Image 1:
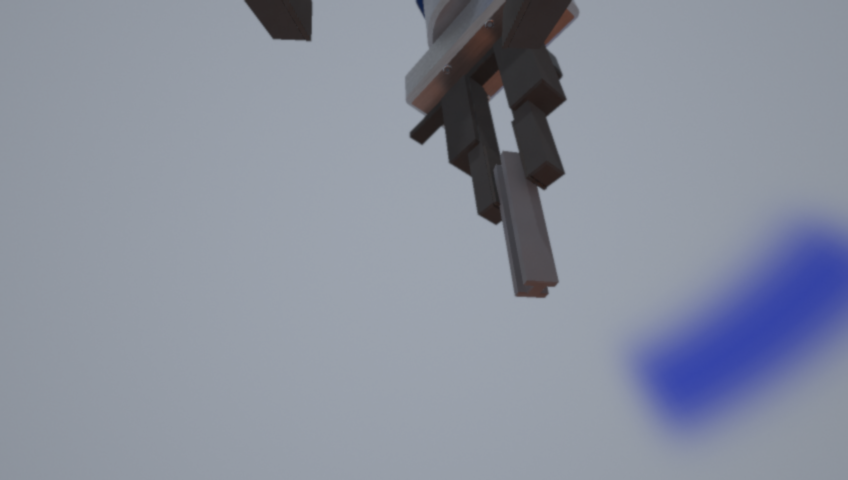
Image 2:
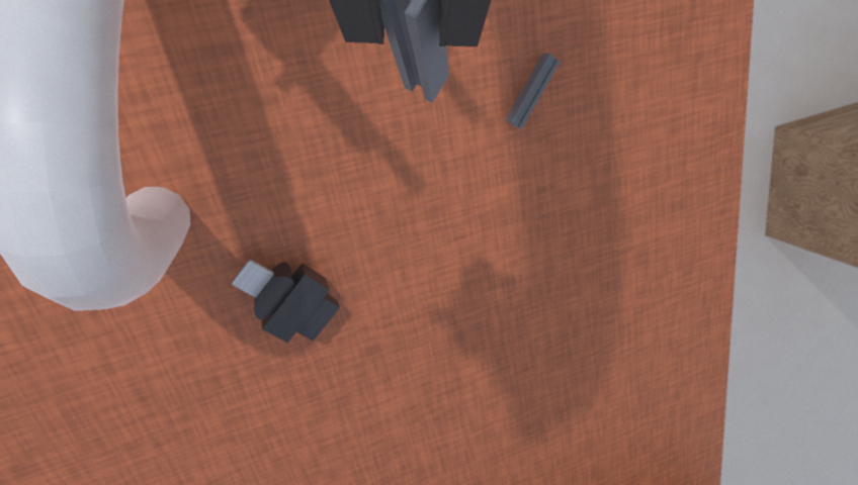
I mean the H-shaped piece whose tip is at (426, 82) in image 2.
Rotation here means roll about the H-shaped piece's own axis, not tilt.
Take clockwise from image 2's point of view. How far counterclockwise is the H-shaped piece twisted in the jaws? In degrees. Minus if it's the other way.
-28.5
